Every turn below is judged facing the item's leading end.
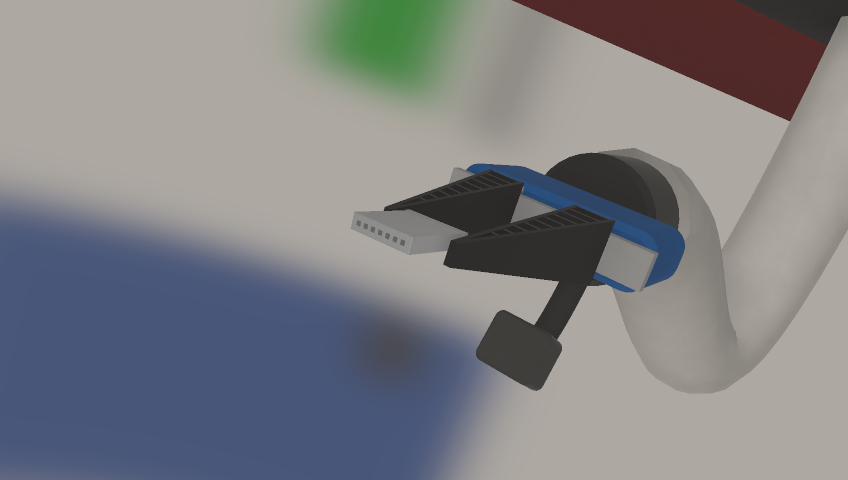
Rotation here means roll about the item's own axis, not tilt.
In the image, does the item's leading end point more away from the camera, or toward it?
toward

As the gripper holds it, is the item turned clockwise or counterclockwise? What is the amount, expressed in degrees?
counterclockwise, 4 degrees
